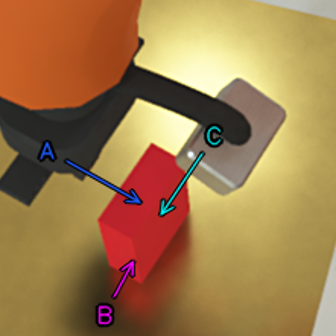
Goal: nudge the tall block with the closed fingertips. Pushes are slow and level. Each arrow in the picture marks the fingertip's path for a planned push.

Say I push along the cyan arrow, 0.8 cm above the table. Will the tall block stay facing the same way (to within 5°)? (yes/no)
yes
